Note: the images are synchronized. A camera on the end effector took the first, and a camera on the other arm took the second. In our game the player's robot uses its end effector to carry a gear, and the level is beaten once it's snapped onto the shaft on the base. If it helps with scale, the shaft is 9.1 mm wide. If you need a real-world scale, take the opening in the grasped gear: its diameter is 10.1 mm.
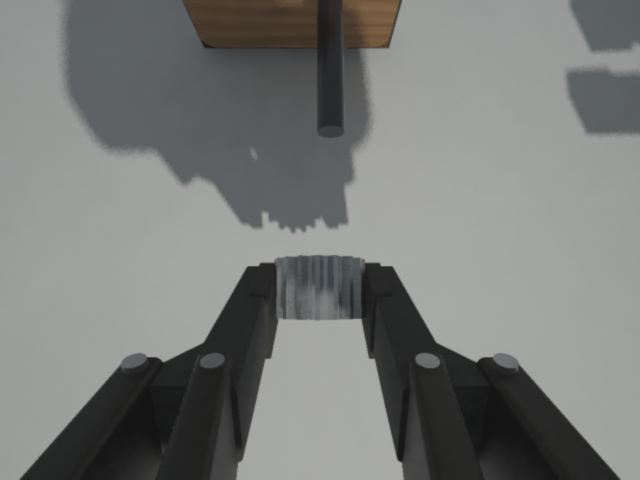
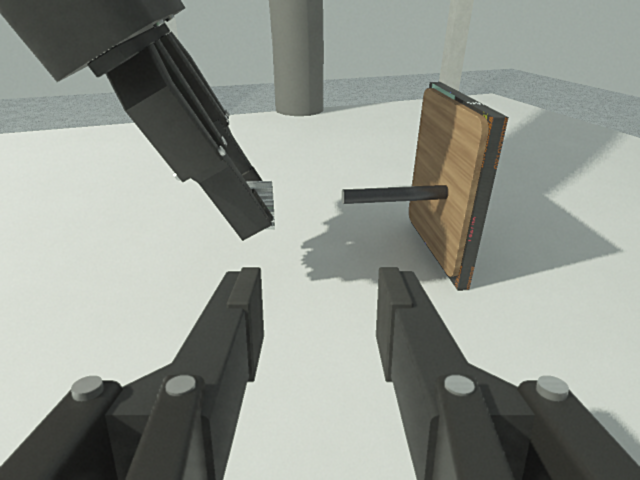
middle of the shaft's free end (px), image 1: (330, 132)
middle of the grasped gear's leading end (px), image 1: (319, 259)
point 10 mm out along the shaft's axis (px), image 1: (331, 161)
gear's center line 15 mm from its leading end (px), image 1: (319, 306)
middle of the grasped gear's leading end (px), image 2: (273, 205)
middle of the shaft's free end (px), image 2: (342, 196)
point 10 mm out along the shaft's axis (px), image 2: (326, 197)
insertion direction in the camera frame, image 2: [0.99, -0.06, 0.13]
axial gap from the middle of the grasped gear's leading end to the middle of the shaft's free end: 41.7 mm
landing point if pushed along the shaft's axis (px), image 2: (341, 201)
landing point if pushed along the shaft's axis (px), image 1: (319, 138)
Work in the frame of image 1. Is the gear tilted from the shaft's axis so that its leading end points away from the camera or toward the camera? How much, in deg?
0°
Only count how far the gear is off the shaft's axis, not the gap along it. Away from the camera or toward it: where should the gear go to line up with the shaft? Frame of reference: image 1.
Toward it
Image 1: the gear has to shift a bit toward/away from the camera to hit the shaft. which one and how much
toward, 5.1 mm
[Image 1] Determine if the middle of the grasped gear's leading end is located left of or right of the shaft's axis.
left
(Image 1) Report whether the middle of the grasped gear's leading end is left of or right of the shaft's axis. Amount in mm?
left, 3.8 mm
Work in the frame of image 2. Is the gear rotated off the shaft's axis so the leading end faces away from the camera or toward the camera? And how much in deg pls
0°
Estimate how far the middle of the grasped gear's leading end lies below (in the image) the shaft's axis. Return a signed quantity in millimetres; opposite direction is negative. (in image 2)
3.1
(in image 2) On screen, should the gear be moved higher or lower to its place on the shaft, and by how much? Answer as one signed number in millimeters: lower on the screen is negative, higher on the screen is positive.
+3.1 mm
